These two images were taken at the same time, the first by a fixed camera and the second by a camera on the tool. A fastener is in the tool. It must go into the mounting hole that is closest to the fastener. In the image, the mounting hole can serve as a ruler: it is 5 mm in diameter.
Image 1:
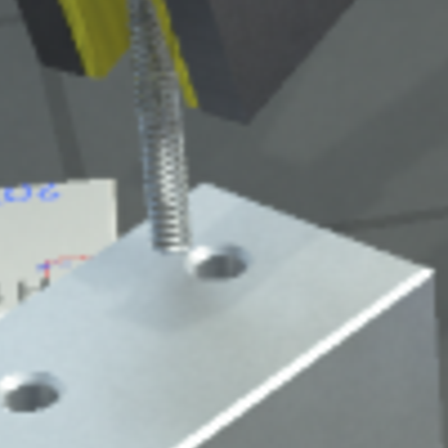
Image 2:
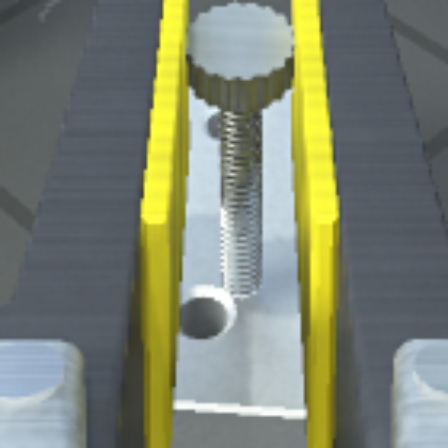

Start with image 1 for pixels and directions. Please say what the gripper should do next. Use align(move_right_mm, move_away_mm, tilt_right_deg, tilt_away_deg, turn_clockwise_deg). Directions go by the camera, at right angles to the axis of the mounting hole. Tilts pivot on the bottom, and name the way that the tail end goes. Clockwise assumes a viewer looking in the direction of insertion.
align(4.1, -0.8, -1, 0, 0)
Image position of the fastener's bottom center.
(172, 245)
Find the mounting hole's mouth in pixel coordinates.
(218, 262)
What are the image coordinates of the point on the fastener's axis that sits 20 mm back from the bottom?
(152, 47)
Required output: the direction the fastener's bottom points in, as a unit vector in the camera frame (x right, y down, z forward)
[0.04, 0.74, 0.67]
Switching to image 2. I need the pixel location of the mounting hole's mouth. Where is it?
(202, 312)
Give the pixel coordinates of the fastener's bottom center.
(241, 283)
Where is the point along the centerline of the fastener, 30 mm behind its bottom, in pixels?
(240, 51)
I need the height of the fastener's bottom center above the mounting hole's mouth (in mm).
1.8 mm
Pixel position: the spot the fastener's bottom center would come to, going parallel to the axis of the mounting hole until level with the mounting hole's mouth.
(241, 295)
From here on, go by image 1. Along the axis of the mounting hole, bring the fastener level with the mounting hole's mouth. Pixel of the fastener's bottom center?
(174, 262)
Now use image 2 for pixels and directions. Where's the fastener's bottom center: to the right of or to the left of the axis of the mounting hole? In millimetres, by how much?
Right, 3.7 mm
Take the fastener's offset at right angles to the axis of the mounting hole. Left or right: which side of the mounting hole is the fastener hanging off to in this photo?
right
